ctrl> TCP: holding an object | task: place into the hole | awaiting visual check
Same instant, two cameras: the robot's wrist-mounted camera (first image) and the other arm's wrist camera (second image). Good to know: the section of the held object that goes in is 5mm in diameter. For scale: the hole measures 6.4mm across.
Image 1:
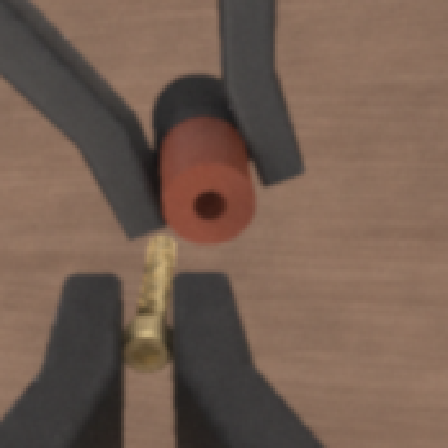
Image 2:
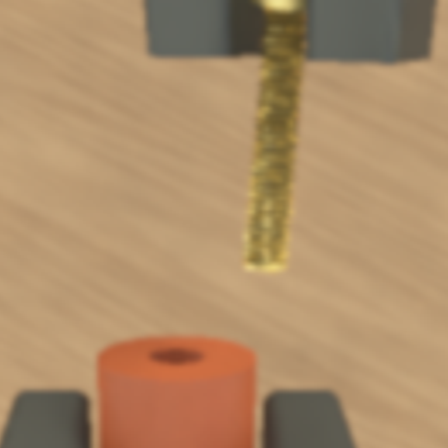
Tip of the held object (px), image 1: [162, 246]
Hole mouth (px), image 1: [209, 205]
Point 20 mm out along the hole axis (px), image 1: [217, 264]
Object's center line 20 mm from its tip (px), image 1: [153, 307]
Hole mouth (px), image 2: [176, 356]
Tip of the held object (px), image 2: [264, 265]
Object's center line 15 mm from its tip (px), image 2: [276, 129]
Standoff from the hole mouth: 10.8 mm
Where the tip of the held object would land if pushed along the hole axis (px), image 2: [262, 360]
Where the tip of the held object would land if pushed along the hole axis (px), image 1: [161, 216]
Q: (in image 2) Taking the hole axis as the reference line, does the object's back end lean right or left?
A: Right
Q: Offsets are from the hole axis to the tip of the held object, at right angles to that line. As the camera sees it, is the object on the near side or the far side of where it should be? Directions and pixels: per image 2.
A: the near side
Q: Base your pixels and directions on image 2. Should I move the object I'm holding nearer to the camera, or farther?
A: I should move it farther.
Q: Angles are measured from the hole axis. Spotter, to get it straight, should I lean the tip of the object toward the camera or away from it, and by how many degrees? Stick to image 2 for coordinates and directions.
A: Toward the camera, 5°
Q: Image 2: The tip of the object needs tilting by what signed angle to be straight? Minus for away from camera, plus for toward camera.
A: +5°
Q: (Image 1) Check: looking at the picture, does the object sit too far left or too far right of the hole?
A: Too far left
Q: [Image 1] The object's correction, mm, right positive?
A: 9.5 mm
